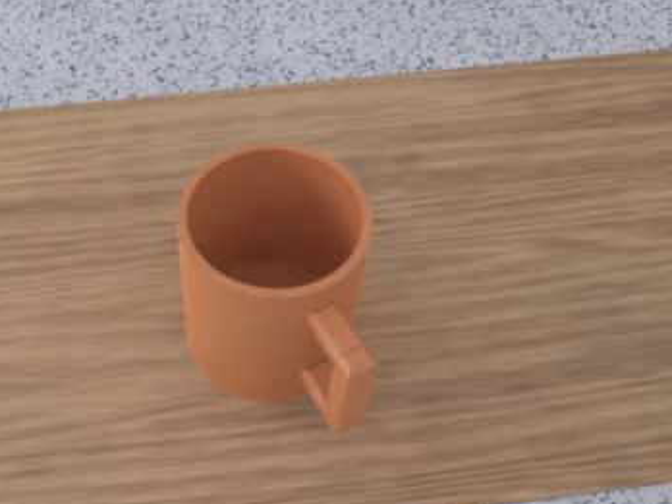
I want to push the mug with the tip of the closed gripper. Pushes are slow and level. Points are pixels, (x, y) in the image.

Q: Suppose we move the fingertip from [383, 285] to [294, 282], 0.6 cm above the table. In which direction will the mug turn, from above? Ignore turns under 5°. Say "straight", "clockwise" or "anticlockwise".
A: anticlockwise
